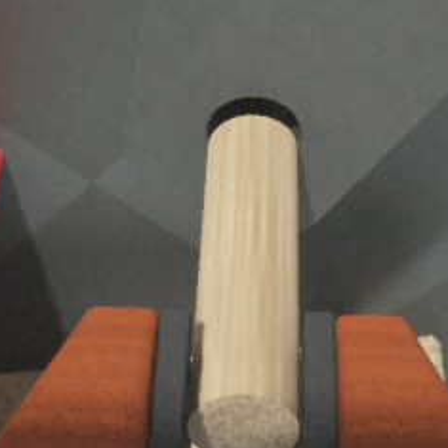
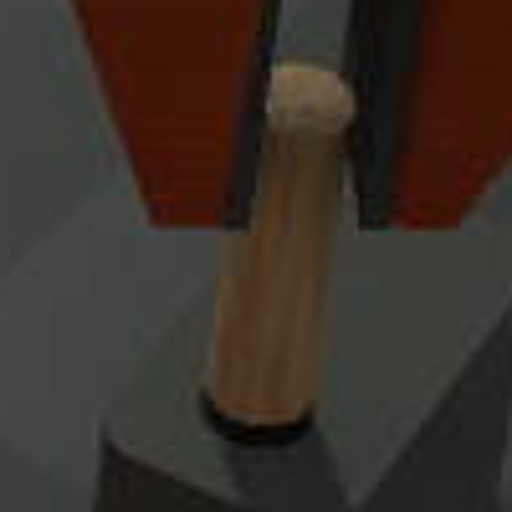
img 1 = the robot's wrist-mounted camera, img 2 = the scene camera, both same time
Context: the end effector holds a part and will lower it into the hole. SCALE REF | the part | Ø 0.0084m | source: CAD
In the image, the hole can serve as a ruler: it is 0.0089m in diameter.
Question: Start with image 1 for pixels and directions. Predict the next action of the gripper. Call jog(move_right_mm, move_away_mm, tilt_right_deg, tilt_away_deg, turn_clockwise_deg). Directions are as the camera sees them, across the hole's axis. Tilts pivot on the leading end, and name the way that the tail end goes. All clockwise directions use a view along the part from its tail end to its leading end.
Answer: jog(0.0, 0.0, 0, 0, 0)
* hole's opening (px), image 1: (253, 134)
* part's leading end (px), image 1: (252, 149)
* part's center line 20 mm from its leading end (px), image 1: (247, 314)
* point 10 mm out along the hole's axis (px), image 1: (251, 209)
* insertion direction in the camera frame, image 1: [0.02, -0.60, 0.80]
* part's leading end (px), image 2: (260, 388)
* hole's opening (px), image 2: (258, 406)
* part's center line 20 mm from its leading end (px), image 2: (285, 205)
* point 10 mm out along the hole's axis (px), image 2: (270, 317)
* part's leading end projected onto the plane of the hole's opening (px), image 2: (257, 406)
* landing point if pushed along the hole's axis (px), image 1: (253, 134)
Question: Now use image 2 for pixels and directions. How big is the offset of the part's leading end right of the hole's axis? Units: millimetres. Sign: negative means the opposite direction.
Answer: 0.0
